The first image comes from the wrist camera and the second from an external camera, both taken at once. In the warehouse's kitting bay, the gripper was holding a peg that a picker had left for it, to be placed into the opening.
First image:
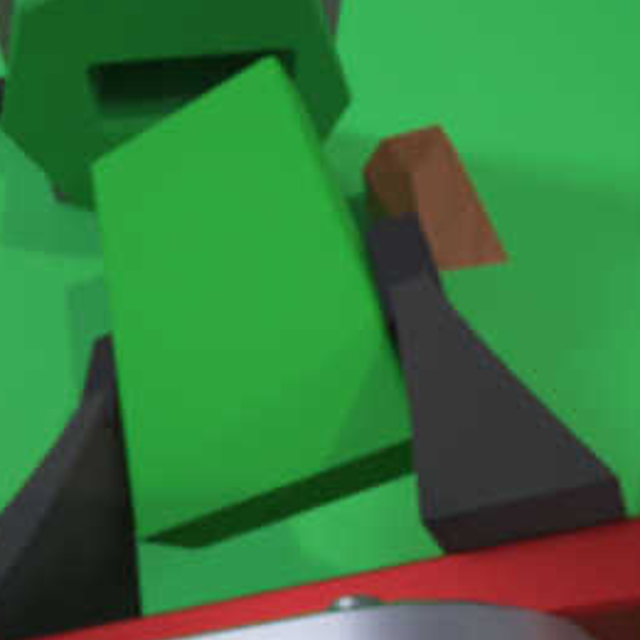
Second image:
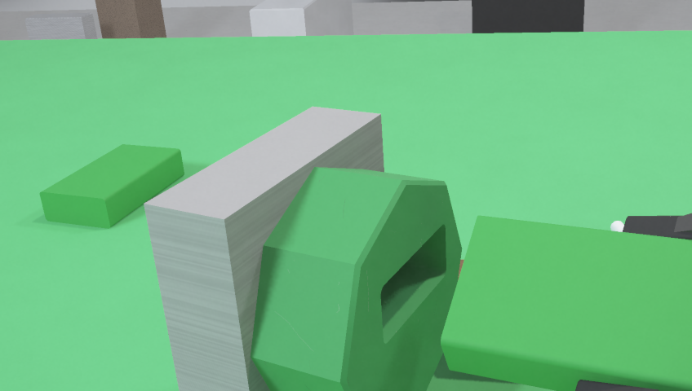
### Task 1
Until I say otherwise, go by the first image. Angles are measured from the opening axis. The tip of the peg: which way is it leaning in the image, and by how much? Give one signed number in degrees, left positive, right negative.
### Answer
6°

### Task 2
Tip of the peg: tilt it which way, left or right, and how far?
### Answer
6° to the right

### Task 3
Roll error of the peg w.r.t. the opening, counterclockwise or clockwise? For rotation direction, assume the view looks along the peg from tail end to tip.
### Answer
counterclockwise

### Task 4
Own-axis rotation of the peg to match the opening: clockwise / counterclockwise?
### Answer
clockwise
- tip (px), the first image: (198, 140)
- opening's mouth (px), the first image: (194, 92)
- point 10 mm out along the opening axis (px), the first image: (198, 124)
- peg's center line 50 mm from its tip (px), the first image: (259, 363)
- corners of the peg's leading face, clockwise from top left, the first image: (87, 166), (273, 53), (309, 114), (138, 210)
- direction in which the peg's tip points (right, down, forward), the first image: [-0.21, -0.81, 0.54]
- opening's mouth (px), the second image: (416, 280)
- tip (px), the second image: (464, 290)
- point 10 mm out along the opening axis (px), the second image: (449, 287)
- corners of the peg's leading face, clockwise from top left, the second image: (478, 212), (485, 247), (450, 372), (439, 341)
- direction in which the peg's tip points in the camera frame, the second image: [-0.91, -0.11, 0.39]
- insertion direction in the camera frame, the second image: [-0.87, -0.15, 0.47]
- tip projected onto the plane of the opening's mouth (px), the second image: (415, 280)
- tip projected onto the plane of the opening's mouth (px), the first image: (193, 91)
